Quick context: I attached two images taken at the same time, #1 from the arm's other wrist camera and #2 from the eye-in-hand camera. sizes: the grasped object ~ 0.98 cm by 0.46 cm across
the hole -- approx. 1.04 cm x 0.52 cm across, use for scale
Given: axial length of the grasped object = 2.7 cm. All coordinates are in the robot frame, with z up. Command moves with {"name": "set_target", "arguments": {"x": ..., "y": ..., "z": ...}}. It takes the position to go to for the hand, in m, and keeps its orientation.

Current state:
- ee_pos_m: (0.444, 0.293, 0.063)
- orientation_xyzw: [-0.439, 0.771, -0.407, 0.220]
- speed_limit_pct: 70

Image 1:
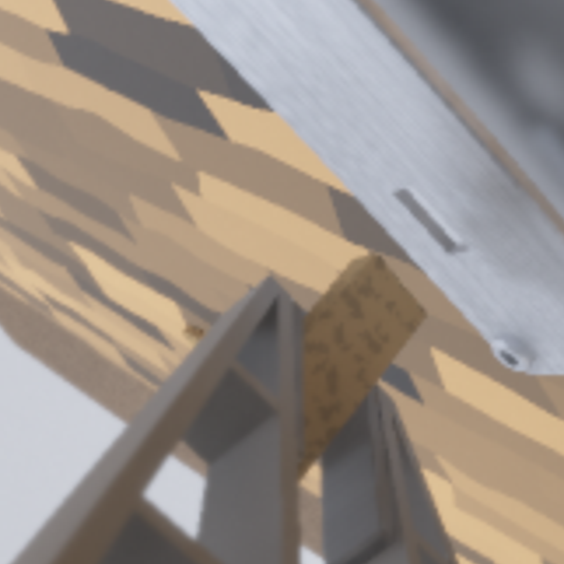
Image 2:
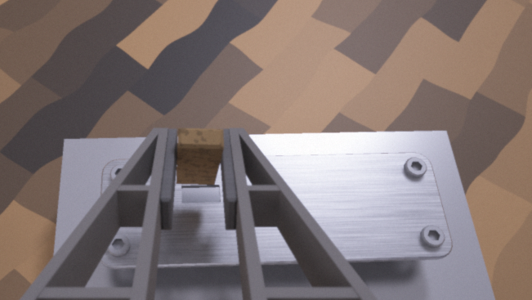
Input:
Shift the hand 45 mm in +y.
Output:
{"name": "set_target", "arguments": {"x": 0.444, "y": 0.338, "z": 0.063}}
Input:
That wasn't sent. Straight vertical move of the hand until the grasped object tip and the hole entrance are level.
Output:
{"name": "set_target", "arguments": {"x": 0.444, "y": 0.293, "z": 0.054}}
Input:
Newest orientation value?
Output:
[-0.439, 0.771, -0.407, 0.220]
